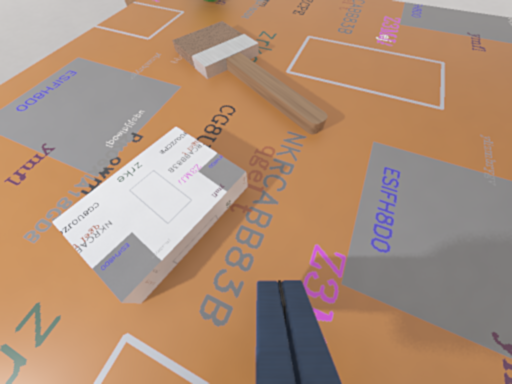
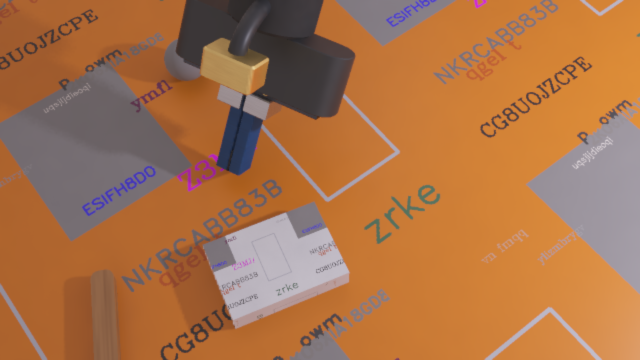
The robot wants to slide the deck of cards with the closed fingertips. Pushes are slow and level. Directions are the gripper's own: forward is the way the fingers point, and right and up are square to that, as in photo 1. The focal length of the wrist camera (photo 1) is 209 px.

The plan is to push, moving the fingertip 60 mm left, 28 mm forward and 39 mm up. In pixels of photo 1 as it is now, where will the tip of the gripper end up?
(178, 214)

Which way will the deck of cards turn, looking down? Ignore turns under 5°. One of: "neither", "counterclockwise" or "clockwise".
neither

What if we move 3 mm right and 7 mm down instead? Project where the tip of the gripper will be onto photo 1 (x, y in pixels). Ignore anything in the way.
(284, 312)
